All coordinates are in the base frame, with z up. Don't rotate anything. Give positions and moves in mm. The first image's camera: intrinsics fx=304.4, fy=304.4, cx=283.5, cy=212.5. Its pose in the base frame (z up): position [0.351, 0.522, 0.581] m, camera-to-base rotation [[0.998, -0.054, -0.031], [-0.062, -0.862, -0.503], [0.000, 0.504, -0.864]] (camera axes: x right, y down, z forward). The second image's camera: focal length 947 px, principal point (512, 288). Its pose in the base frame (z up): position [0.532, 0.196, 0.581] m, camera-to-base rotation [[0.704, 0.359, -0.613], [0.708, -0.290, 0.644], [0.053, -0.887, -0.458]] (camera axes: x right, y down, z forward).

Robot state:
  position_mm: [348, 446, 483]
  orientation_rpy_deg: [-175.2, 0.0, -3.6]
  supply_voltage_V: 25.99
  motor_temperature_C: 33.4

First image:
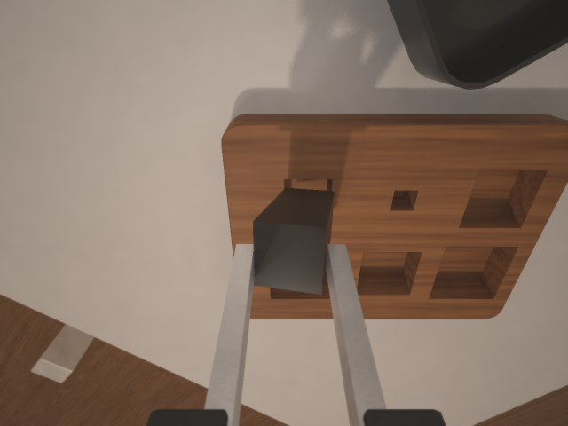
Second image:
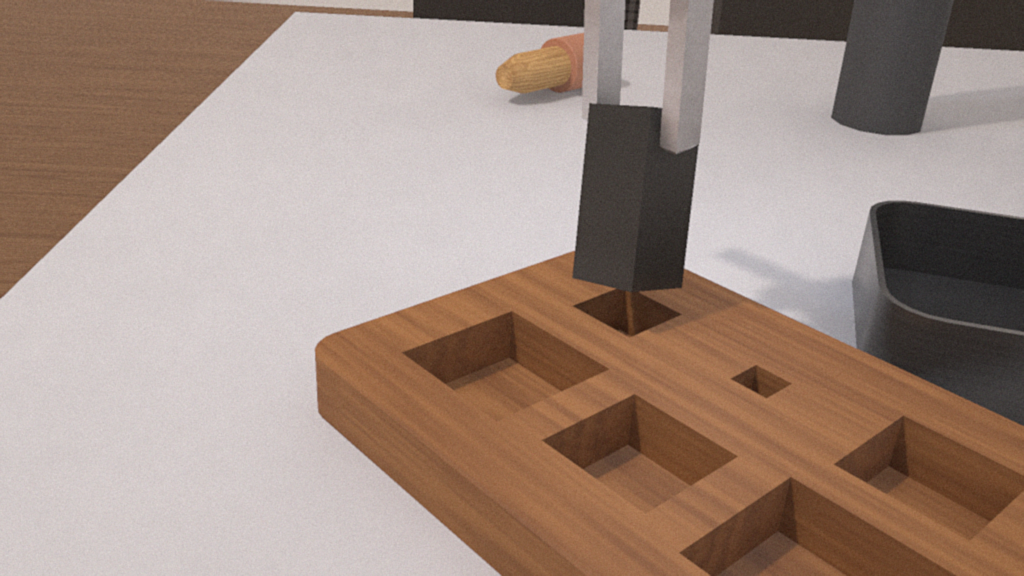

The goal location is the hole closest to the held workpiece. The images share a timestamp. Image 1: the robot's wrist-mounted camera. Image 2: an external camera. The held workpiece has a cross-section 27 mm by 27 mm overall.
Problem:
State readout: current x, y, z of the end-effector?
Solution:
[348, 446, 483]
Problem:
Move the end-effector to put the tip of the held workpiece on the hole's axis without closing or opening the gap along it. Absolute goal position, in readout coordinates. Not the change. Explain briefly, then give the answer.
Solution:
Now at [348, 446, 483]
Move by [0, 2, 0]
x: 348 + 0 = 348
y: 446 + 2 = 448
z: 483 + 0 = 483
So: [348, 448, 483]
